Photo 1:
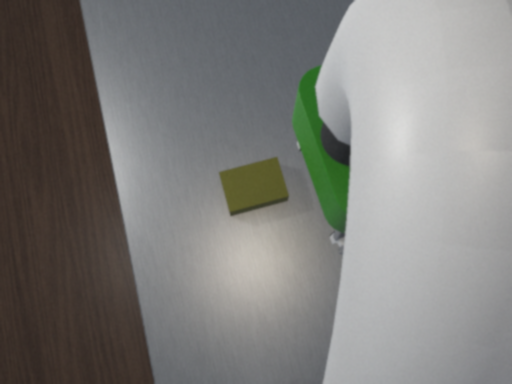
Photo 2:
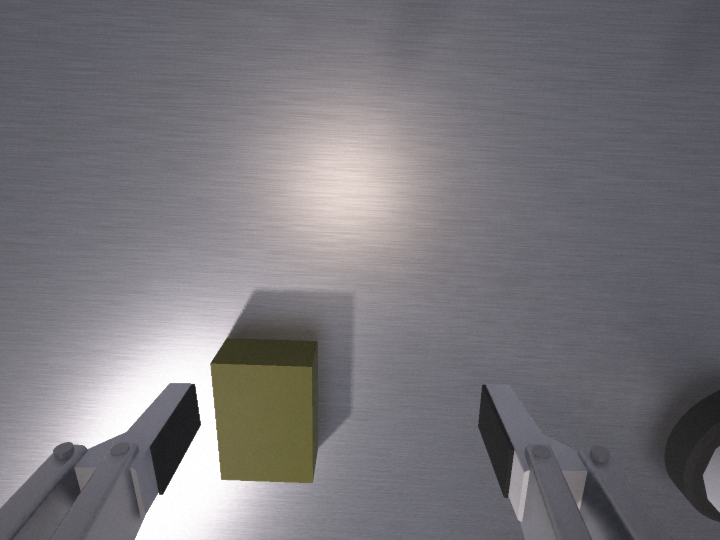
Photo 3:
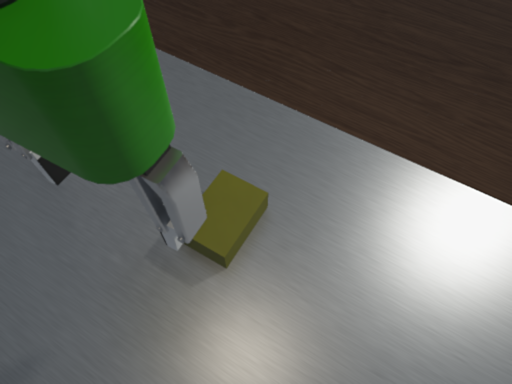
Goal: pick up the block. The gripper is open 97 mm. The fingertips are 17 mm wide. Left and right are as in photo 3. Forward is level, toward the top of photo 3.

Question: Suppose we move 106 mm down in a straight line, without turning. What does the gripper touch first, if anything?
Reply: The table
